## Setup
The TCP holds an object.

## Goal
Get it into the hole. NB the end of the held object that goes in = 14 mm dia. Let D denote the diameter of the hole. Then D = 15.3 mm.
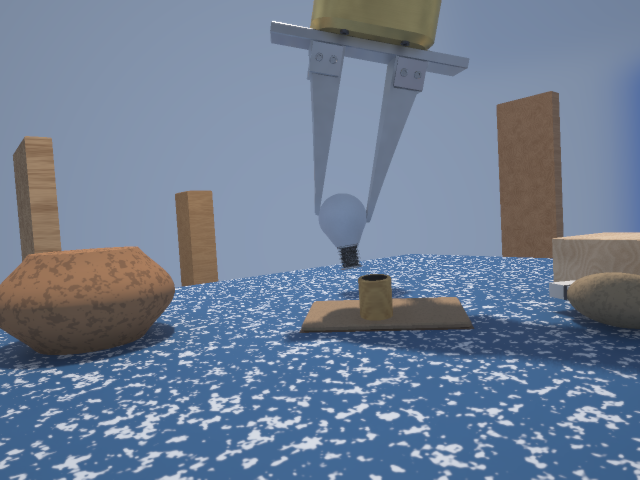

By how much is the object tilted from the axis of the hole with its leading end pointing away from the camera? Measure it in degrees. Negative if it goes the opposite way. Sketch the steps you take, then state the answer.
If it were straight, the object would be seen about 77° from end-on
It's seen about 89° from end-on
Its rear end leans 89 - 77 = 12° further from the camera, so its leading end points nearer to the camera
Answer: -12
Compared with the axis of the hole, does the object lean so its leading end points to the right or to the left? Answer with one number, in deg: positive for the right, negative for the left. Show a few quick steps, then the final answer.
Leading end at (351, 268)
30 mm back along its center line: (342, 219)
If it were straight, that would be at (348, 219)
The difference has a component of 6.0 px to the left
At about 1.67 px/mm, that's 6.0 / 1.67 = 3.6 mm
Its rear end leans asin(3.6 / 30) = 7° that way, so its leading end points to the right
Answer: +7
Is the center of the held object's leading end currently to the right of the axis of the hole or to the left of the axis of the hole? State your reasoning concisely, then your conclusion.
Leading end at (351, 268), hole at (374, 277)
Gap along the axis ≈ 5.2 mm
Pushed straight in, it lands at (352, 276)
Its miss has a component of 22.1 px to the left
Scale that way ≈ 1.68 px/mm
Offset = 22.1 / 1.68 = 13.2 mm
Answer: Left
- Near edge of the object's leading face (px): (351, 268)
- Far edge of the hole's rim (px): (373, 274)
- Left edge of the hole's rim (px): (361, 278)
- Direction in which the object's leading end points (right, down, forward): [0.18, 0.98, -0.05]
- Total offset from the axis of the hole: 14.1 mm
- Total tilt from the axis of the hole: 13°
